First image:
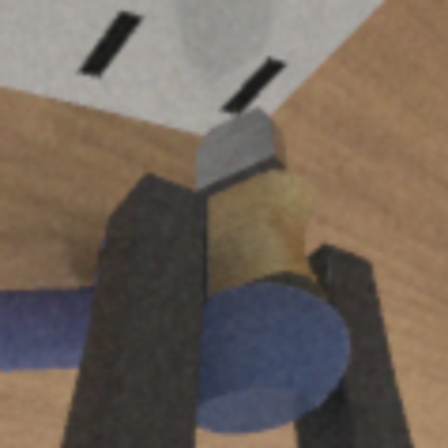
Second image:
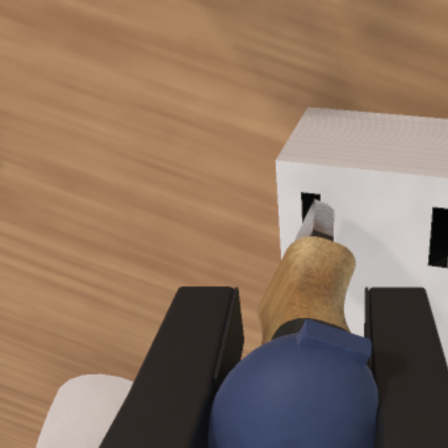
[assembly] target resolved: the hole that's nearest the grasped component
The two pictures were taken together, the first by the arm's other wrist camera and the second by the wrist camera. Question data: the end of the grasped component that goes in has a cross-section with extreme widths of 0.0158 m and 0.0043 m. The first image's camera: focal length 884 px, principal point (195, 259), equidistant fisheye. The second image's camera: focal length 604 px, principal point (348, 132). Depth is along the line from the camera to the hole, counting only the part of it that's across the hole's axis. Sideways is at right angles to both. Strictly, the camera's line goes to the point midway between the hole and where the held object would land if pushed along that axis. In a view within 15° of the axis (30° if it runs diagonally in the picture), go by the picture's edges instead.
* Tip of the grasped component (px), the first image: (237, 122)
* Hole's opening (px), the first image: (253, 87)
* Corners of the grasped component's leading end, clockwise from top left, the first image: (208, 130), (259, 105), (267, 115), (217, 139)
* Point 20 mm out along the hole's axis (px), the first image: (275, 178)
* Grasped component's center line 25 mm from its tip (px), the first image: (243, 233)
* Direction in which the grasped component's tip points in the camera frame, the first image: [0.00, -0.81, 0.59]
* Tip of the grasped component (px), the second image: (311, 220)
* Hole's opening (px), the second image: (311, 222)
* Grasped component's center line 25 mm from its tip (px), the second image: (303, 305)
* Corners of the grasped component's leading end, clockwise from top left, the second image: (314, 199), (327, 203), (308, 240), (296, 235)
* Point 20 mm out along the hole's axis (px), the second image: (286, 281)
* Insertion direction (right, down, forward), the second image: [0.19, -0.45, 0.87]
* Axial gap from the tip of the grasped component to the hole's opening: 5.1 mm
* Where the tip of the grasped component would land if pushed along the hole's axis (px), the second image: (317, 206)
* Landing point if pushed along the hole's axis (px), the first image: (232, 100)
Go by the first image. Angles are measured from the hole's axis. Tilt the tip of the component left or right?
Left
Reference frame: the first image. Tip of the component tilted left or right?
Right
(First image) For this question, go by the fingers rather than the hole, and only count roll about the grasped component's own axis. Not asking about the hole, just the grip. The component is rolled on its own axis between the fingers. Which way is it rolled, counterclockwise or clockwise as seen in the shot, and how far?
Clockwise, 24°
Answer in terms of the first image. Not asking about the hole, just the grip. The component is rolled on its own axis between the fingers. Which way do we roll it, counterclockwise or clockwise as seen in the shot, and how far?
Counterclockwise, 24°
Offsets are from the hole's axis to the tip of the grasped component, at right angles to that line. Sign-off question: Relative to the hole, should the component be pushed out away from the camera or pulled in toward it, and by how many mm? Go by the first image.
In toward the camera, 2.4 mm
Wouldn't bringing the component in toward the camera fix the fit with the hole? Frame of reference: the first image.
Yes
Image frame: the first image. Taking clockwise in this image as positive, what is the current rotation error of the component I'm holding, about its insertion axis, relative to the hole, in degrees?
+24°
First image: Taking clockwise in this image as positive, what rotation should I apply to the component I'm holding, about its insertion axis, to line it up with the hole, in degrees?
-24°
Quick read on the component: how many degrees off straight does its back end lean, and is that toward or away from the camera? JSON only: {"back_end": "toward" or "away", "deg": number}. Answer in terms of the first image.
{"back_end": "toward", "deg": 9}
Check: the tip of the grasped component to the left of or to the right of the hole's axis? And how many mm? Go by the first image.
4.1 mm left
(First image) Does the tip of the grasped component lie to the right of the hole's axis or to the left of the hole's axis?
Left
